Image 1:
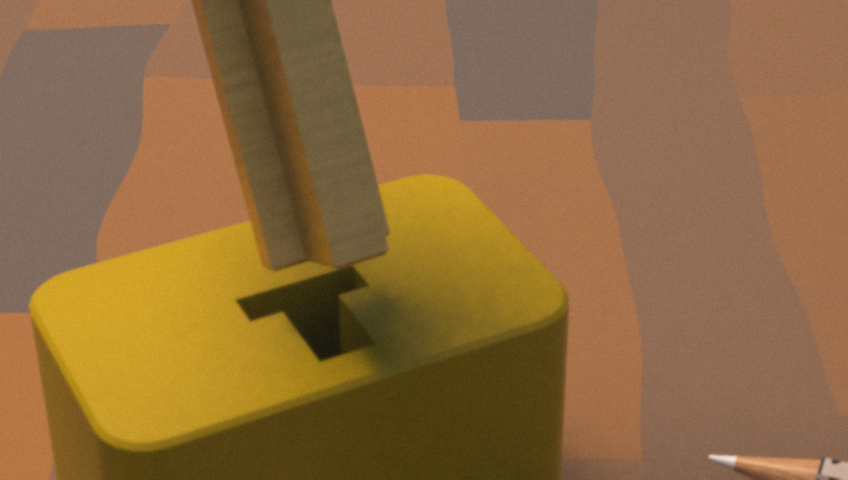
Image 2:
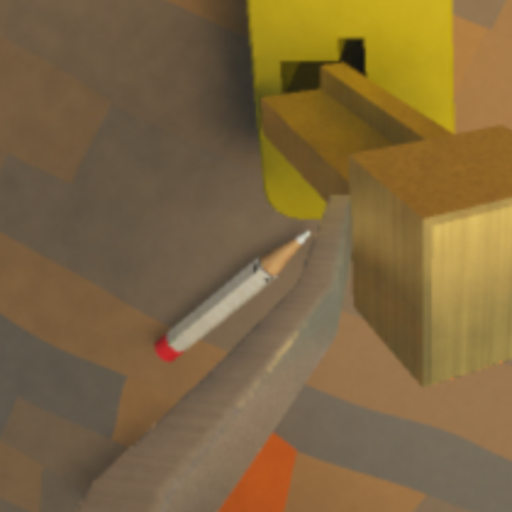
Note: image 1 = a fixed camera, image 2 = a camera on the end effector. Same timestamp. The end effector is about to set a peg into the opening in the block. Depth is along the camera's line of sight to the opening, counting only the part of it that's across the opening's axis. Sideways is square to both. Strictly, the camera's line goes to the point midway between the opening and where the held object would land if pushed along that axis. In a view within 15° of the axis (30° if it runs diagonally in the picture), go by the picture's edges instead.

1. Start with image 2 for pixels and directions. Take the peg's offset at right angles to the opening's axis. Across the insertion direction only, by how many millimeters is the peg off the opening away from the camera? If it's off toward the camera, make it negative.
+4 mm
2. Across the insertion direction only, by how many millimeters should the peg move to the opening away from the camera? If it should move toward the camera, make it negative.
-4 mm
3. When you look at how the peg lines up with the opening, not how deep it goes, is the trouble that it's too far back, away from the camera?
Yes
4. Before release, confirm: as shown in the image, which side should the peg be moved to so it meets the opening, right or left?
Right
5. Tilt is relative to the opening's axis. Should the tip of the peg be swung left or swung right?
It should be swung right.
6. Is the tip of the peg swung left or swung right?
It's swung left.
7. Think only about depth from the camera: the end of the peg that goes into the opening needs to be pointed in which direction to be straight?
Toward the camera
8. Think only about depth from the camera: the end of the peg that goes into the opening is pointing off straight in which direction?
Away from the camera
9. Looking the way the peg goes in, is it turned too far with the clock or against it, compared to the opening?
With it
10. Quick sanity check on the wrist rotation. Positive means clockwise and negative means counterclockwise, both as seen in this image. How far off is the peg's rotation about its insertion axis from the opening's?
2°
